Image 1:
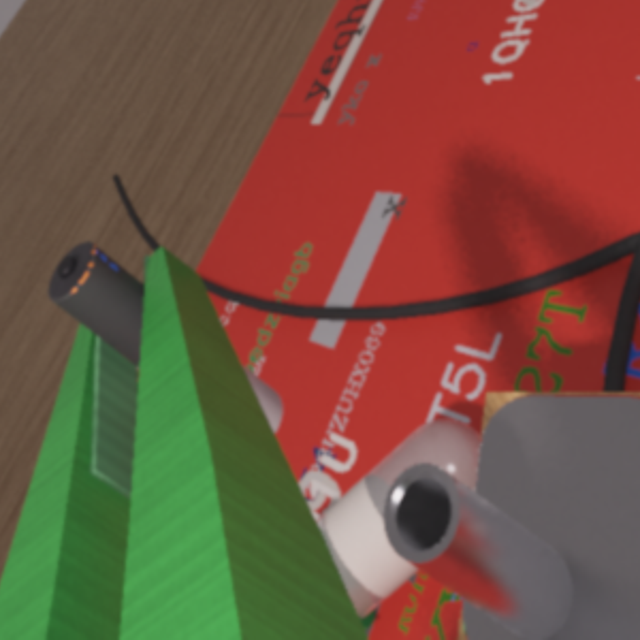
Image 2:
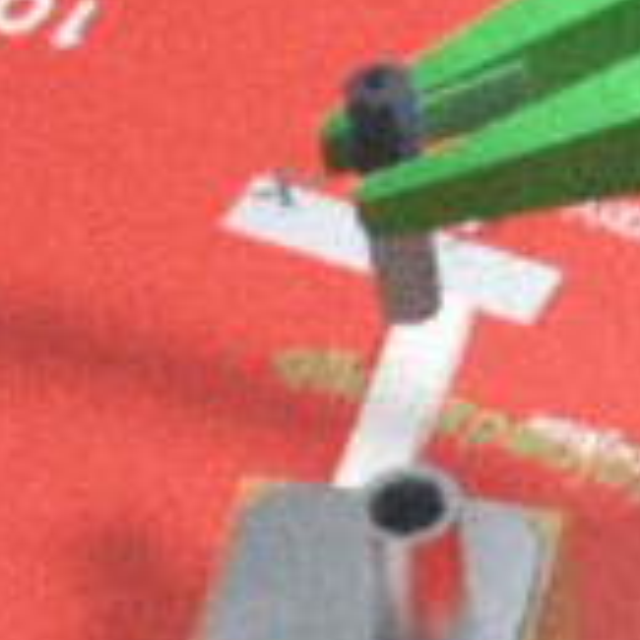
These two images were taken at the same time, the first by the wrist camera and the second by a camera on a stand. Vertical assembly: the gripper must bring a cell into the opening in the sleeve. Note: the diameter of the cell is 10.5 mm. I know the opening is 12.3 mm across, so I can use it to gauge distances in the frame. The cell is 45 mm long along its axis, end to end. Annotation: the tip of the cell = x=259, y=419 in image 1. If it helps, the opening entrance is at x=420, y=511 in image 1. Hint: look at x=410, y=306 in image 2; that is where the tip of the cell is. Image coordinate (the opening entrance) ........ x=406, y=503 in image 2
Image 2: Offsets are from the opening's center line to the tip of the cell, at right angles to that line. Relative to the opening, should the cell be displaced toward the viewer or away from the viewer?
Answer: Toward the viewer

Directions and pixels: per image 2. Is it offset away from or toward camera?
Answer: Away
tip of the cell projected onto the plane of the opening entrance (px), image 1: x=430, y=536
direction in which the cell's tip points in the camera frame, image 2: [0.10, 0.64, 0.77]
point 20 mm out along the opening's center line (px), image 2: x=395, y=419

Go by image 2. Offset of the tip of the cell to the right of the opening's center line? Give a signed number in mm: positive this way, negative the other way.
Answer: +4.7

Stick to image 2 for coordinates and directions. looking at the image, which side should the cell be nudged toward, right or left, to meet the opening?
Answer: left
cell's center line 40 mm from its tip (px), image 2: x=380, y=102
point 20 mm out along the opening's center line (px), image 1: x=345, y=459

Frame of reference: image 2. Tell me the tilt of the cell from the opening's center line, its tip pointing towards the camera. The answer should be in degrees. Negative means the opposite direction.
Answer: +4

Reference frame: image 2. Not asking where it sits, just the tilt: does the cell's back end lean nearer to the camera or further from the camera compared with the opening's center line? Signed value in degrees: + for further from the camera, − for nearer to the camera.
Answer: +4
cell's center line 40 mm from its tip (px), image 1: x=88, y=284
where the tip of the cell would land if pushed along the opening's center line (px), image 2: x=434, y=492

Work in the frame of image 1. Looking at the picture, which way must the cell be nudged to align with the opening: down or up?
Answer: Up

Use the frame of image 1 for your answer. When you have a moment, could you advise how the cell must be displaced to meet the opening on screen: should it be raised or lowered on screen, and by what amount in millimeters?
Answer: Raised, 2.7 mm
